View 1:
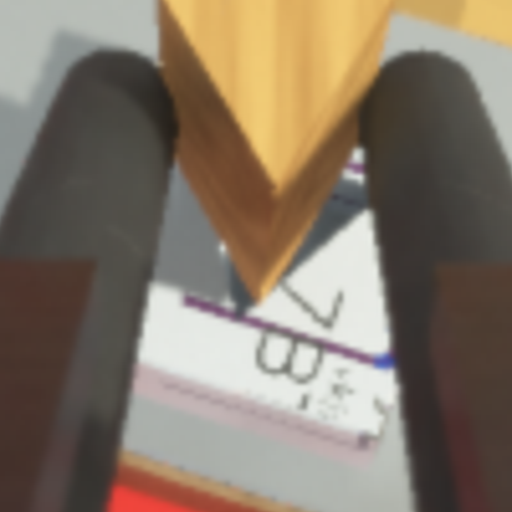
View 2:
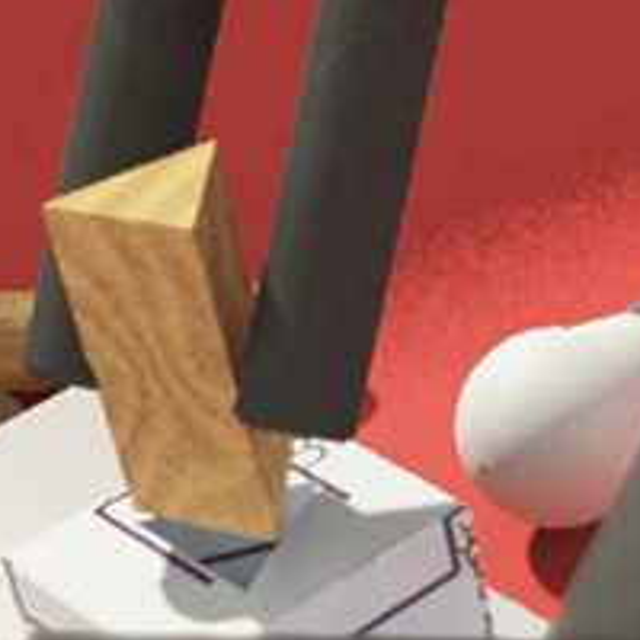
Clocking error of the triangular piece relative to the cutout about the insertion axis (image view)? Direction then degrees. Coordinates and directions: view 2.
CCW 18 deg
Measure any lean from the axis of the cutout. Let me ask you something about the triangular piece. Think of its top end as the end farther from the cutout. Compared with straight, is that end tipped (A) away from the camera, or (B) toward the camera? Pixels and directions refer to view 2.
A
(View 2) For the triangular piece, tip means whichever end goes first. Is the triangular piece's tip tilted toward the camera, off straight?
Yes.
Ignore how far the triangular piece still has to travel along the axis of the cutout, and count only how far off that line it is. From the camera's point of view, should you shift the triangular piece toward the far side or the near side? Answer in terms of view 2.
The far side
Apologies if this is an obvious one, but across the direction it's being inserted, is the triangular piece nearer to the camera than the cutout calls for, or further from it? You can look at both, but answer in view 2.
nearer
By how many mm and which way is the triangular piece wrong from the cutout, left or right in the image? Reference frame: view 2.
1 mm right
